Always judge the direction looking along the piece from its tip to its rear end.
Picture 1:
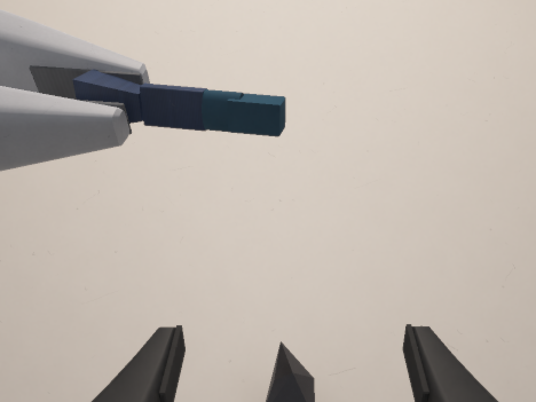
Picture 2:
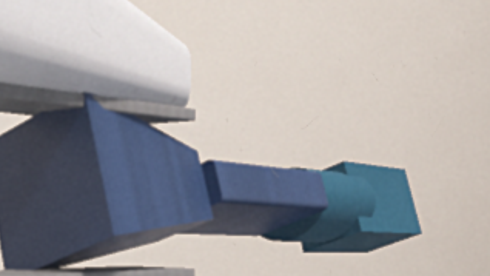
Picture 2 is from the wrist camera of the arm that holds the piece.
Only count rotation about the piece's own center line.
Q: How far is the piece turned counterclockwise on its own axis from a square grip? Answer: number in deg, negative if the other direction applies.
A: -18
